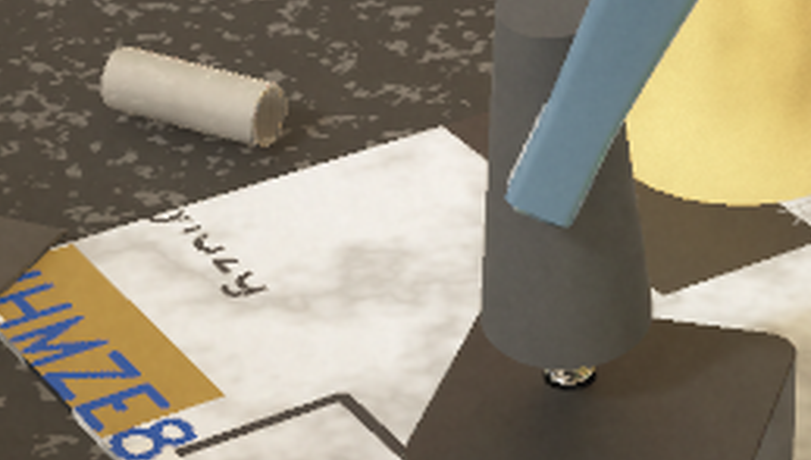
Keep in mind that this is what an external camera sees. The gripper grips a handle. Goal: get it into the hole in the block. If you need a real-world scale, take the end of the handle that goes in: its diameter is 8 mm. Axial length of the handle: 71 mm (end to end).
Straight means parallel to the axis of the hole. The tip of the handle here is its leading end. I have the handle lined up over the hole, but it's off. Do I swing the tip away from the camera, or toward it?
Toward the camera.
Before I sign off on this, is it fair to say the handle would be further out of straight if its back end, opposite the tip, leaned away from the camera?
No
